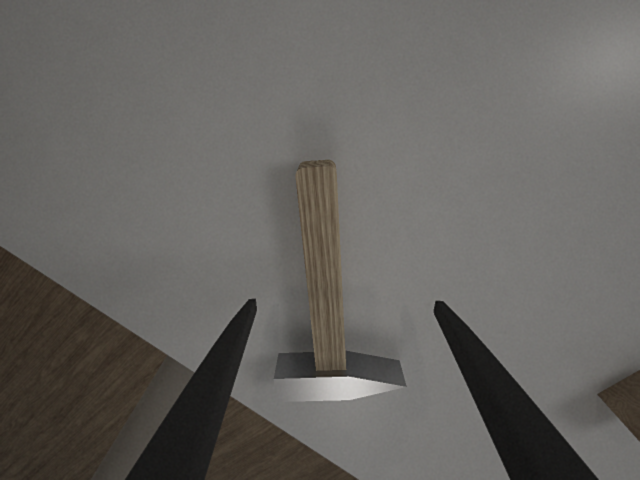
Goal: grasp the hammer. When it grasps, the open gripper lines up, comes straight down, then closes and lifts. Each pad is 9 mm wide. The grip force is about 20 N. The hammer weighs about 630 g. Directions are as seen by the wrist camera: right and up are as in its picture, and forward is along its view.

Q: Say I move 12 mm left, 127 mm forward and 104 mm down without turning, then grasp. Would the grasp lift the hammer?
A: No

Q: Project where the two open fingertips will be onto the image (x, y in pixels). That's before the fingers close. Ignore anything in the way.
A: (271, 384) and (371, 386)
